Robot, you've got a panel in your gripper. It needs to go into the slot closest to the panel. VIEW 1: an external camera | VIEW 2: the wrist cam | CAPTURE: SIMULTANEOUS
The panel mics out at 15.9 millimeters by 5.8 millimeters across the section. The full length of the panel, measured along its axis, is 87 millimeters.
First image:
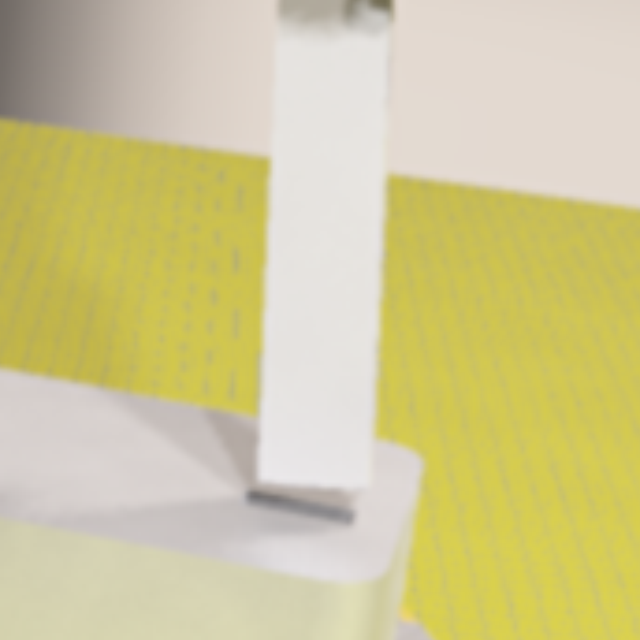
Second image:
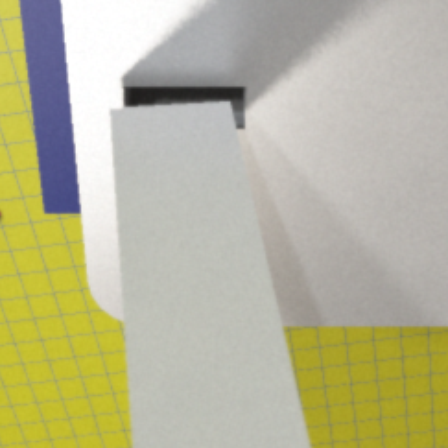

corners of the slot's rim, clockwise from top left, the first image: (246, 489), (356, 510), (351, 524), (239, 503)
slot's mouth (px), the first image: (298, 506)
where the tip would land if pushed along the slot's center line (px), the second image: (171, 108)
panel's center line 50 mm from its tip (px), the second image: (208, 383)

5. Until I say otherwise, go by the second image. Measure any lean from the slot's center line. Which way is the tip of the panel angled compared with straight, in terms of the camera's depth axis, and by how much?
Toward the camera, 2°
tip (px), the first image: (315, 481)
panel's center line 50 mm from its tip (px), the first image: (330, 140)

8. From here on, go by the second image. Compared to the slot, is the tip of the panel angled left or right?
Left.

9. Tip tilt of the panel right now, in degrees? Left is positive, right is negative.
+6°
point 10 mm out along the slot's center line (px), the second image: (183, 145)
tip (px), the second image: (170, 123)
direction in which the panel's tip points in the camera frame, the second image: [-0.11, -0.67, 0.73]
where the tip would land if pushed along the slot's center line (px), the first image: (311, 509)

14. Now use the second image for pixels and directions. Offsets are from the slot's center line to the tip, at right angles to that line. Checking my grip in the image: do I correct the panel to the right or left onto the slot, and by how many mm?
Right, 2 mm
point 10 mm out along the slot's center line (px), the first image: (308, 441)
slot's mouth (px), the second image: (184, 108)
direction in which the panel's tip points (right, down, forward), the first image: [-0.04, 0.99, 0.12]
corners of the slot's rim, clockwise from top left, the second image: (122, 86), (246, 86), (245, 129), (125, 129)
